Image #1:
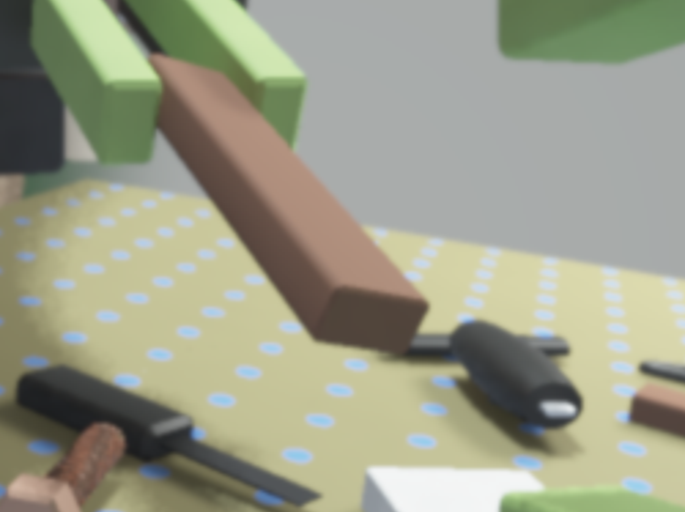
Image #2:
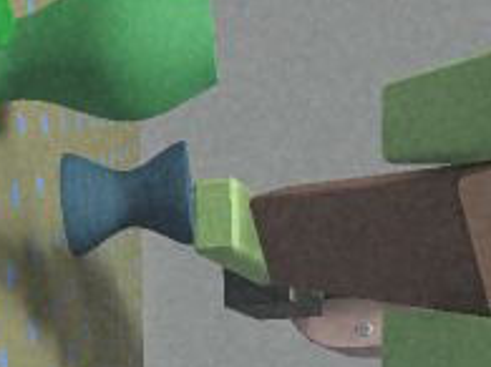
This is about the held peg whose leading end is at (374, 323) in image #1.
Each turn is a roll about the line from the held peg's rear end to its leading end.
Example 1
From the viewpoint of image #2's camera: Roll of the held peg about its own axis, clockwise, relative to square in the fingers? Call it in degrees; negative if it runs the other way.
-16
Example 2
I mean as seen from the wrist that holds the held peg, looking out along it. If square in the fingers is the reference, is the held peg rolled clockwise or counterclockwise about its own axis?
counterclockwise
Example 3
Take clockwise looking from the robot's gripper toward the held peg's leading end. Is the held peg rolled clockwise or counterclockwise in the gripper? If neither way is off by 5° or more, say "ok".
counterclockwise
